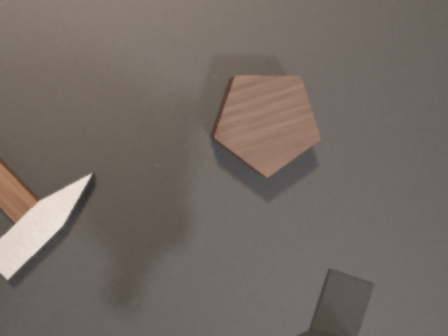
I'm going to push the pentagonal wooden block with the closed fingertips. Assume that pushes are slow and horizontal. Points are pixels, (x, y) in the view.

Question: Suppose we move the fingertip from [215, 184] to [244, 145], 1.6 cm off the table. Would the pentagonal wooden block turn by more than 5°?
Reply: No.
